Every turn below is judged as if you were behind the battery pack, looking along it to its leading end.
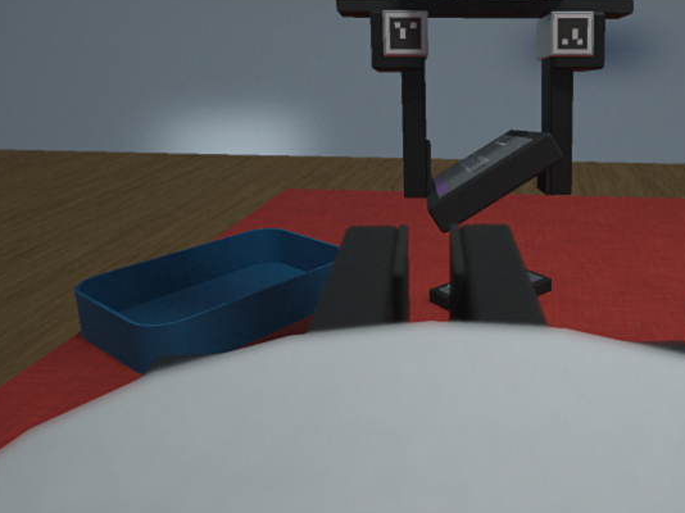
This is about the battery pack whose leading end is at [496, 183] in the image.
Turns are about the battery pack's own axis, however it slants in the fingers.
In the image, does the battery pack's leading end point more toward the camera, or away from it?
Toward
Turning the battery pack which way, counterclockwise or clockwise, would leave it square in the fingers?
Counterclockwise
